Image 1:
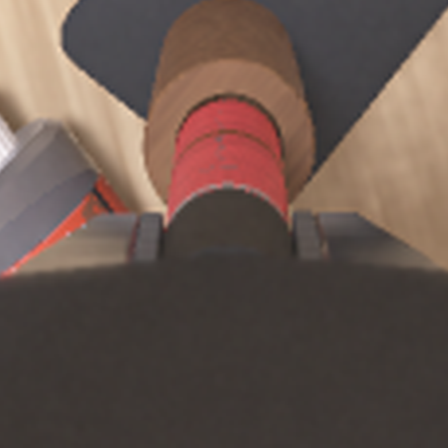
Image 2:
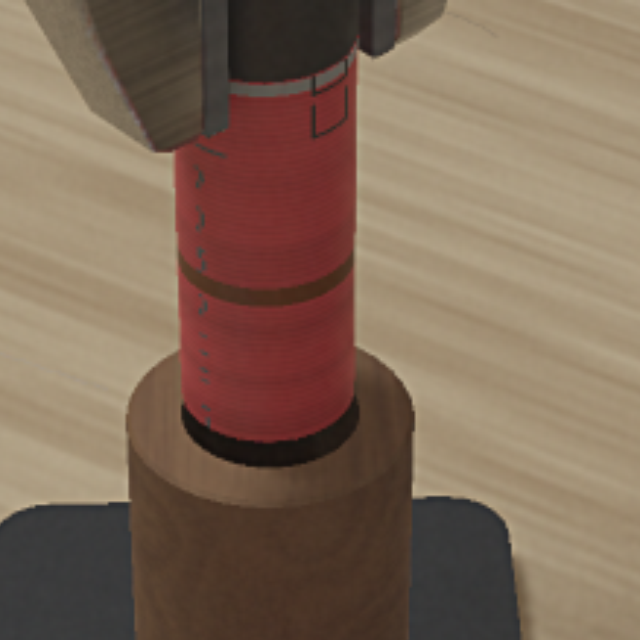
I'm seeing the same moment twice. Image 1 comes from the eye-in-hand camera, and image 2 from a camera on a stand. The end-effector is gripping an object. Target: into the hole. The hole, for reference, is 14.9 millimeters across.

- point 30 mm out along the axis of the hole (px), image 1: (230, 230)
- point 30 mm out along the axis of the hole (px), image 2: (267, 102)
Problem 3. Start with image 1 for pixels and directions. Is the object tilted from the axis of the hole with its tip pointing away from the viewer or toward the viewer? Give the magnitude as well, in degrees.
toward, 0.1°
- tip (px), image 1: (227, 151)
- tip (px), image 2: (267, 391)
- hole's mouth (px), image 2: (270, 411)
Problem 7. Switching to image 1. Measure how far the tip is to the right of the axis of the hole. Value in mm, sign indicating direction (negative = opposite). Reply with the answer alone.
-0.2
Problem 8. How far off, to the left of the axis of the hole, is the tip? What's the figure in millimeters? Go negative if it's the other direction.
0.2
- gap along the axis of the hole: 2.3 mm
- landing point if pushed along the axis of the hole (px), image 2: (268, 412)
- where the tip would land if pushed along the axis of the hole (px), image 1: (227, 146)
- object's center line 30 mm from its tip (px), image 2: (264, 78)
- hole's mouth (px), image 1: (229, 146)
